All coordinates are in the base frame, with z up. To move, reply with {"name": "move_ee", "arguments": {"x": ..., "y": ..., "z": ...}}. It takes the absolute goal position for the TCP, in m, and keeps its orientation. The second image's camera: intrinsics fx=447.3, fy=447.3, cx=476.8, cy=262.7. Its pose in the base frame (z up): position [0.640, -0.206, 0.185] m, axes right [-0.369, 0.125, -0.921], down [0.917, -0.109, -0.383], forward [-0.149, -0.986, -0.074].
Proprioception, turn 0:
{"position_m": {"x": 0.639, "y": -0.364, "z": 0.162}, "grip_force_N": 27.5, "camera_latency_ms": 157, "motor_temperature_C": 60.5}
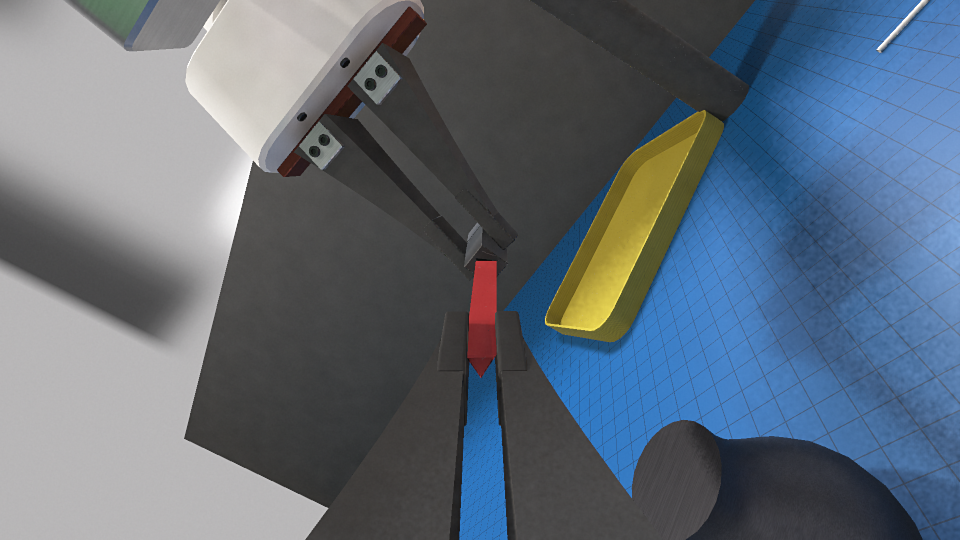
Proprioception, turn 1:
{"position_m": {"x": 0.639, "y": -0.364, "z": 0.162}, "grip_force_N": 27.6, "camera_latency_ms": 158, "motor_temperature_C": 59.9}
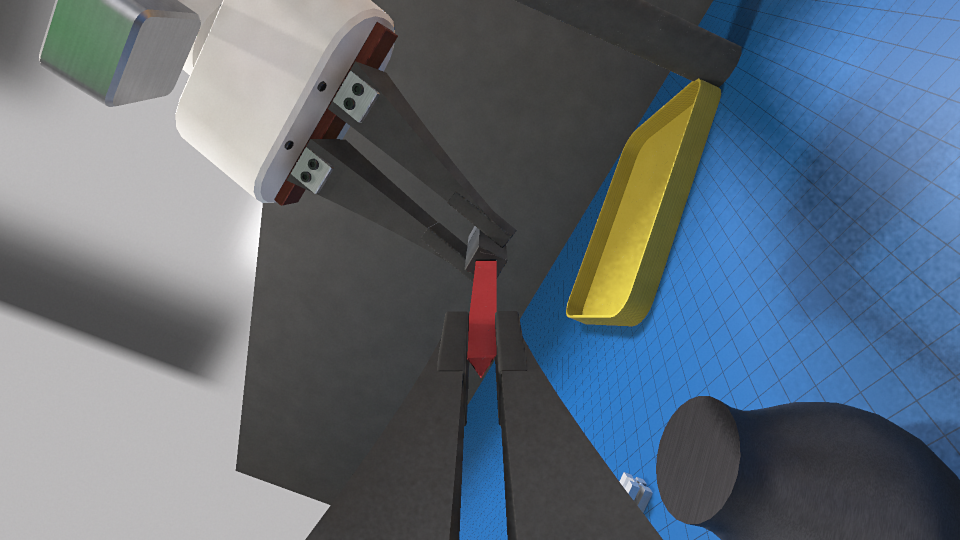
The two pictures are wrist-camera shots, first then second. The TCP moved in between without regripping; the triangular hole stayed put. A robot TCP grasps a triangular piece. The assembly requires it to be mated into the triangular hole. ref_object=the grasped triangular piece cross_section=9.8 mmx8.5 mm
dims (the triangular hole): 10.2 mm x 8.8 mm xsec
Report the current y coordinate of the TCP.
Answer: -0.364
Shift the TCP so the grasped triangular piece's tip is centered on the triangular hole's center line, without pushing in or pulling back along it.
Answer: {"name": "move_ee", "arguments": {"x": 0.639, "y": -0.364, "z": 0.162}}
